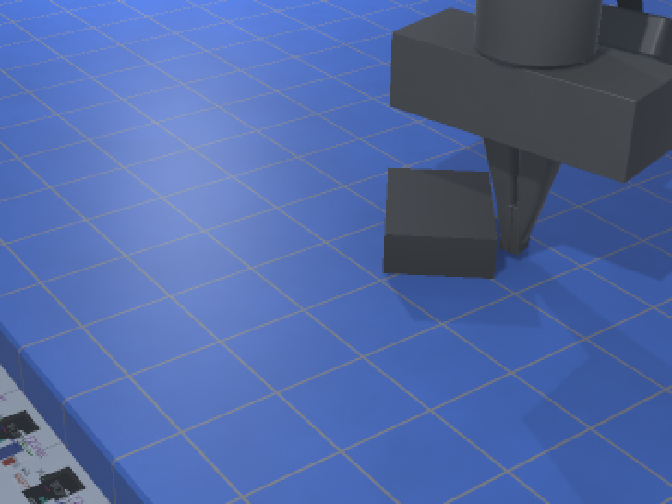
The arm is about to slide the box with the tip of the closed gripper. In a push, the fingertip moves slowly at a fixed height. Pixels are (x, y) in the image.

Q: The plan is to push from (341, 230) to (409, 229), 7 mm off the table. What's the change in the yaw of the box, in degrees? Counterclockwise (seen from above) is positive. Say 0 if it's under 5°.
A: 0

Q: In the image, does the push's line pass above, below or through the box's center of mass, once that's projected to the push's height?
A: Through it

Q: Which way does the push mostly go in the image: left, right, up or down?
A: right
